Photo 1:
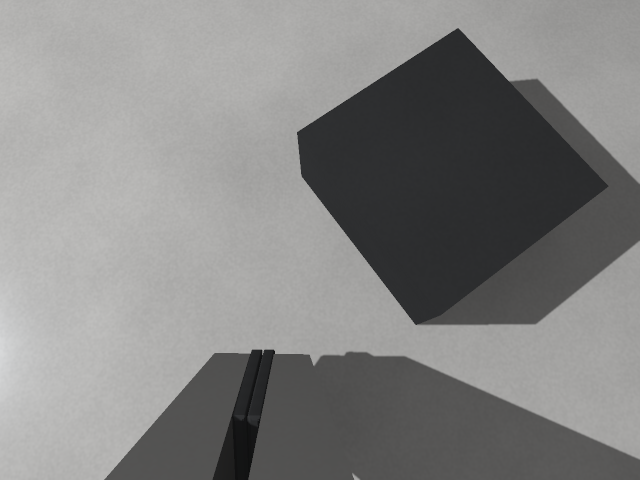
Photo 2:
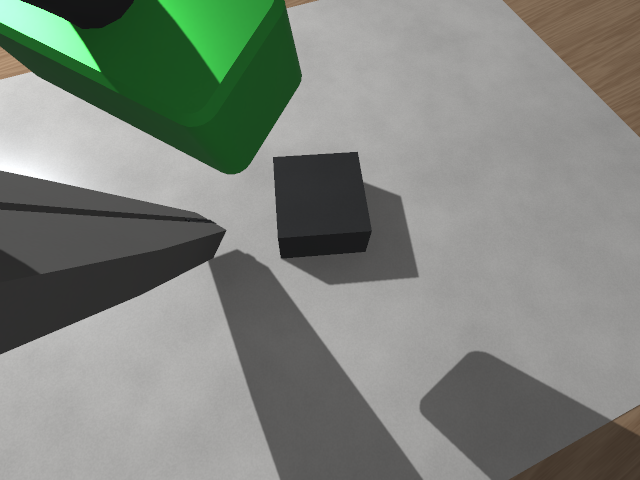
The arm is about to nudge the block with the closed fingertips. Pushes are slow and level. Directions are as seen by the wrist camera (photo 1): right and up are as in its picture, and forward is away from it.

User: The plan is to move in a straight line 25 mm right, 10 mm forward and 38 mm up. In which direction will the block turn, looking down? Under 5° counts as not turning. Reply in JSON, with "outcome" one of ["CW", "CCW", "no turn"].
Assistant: {"outcome": "CW"}

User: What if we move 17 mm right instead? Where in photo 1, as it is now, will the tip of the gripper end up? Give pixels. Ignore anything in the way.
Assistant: [359, 381]

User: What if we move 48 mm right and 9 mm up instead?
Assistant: [533, 331]
